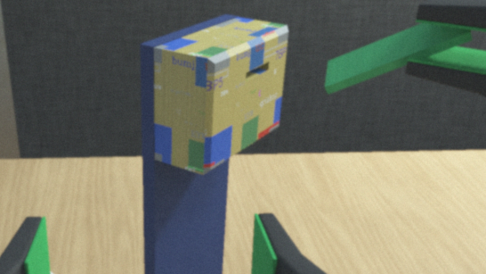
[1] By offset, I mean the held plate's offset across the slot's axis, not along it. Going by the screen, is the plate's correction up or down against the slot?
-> The correction is down on the screen.

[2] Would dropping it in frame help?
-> Yes

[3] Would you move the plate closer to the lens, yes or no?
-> No

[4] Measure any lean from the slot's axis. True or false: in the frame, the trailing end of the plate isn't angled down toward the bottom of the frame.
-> True
